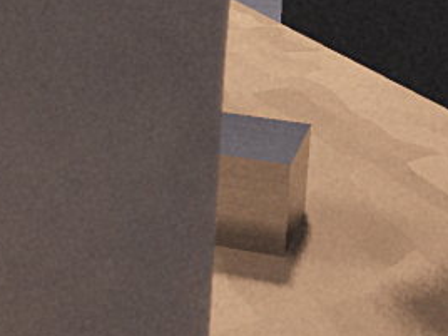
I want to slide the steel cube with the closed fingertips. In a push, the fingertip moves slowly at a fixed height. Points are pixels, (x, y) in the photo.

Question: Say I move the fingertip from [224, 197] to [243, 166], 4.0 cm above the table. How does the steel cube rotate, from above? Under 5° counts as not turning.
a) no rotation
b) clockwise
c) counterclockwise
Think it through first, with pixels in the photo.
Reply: In the photo, it goes mostly up.
The center of mass is at [250, 181]. Projected to the push's height, it's at [251, 155].
The push's line passes through the center of mass.
Pushing up, through the center of mass, slides it with almost no turn.
Answer: a
